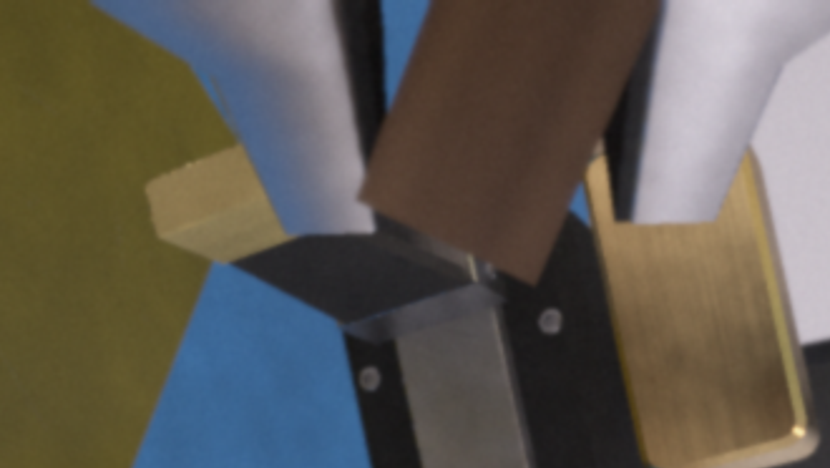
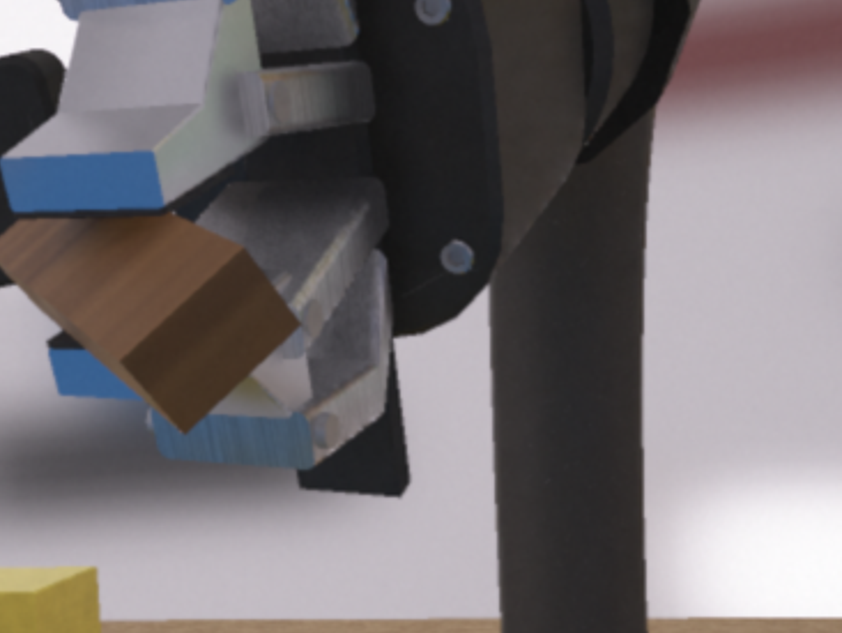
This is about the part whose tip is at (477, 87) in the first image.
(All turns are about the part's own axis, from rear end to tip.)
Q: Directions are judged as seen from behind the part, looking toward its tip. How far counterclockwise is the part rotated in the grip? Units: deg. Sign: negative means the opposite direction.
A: -27
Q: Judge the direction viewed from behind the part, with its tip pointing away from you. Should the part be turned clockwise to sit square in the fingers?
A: no
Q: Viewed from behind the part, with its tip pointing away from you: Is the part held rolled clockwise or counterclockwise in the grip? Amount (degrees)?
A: clockwise, 27°
